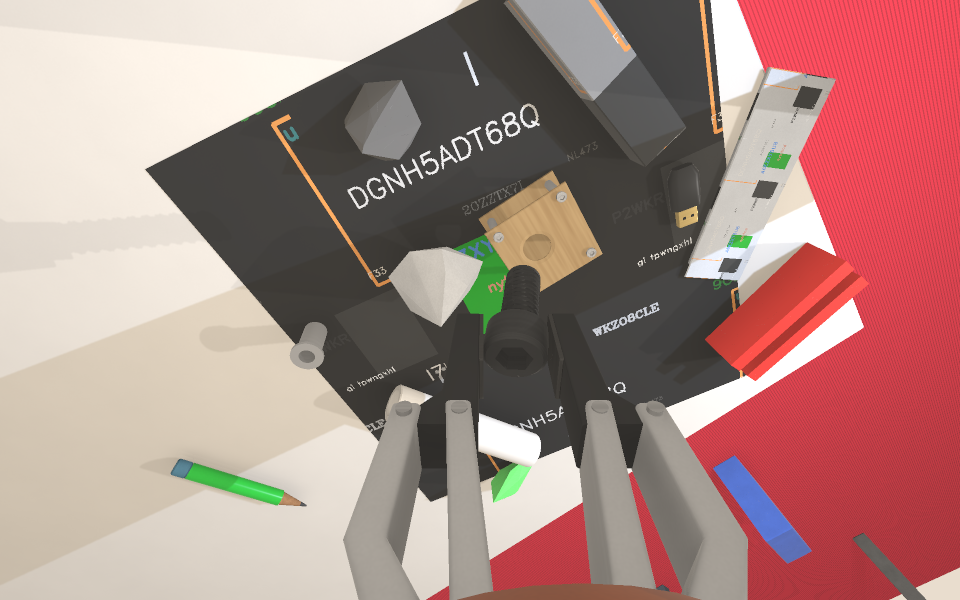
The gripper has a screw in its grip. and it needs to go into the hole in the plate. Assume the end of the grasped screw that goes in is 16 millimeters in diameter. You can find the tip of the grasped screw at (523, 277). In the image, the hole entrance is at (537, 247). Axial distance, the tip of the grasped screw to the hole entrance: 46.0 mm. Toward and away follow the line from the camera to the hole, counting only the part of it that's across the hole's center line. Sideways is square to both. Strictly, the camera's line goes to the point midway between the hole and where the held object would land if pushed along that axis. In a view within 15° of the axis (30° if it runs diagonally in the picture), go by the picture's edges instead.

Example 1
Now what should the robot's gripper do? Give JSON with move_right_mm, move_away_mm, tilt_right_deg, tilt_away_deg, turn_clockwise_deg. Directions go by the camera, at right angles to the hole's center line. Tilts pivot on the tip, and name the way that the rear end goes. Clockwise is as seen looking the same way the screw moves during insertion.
{"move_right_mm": 13.3, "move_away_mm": 14.4, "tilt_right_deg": 20, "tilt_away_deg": -2, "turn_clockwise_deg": 0}

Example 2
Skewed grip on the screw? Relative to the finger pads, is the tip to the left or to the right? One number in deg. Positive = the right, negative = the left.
8

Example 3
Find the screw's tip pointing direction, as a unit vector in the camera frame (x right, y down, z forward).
[0.14, -0.66, 0.74]

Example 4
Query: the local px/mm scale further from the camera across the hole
1.6

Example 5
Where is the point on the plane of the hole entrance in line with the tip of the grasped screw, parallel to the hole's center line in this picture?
(505, 239)

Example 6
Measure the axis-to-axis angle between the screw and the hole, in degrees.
20 degrees
